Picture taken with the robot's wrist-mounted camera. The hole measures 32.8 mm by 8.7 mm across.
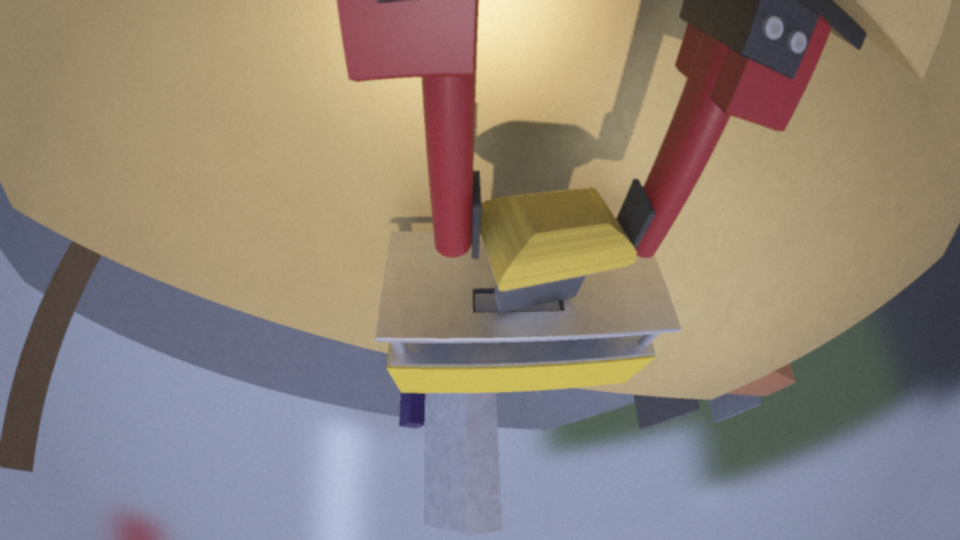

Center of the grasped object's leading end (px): (535, 297)
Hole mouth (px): (518, 299)
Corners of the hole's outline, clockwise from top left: (474, 290), (558, 289), (562, 308), (475, 310)
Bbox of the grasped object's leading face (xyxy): [496, 283, 573, 312]
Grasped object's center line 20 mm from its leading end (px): (545, 265)
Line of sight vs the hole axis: 32 degrees
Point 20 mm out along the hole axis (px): (526, 268)
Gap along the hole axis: 2 mm
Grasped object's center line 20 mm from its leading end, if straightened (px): (545, 265)
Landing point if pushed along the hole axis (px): (534, 300)
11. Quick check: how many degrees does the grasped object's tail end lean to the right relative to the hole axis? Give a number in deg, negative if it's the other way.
0
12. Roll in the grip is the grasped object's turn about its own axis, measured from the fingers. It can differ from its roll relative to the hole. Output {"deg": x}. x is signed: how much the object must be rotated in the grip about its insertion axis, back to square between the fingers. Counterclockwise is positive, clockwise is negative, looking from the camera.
{"deg": -12}
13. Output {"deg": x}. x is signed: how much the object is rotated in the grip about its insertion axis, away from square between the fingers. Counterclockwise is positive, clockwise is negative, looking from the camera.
{"deg": 12}
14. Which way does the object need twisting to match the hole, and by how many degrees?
Clockwise, 12°
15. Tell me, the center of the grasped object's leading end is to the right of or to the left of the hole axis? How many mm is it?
6 mm right
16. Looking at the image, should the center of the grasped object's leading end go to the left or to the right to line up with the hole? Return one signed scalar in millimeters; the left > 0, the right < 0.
6
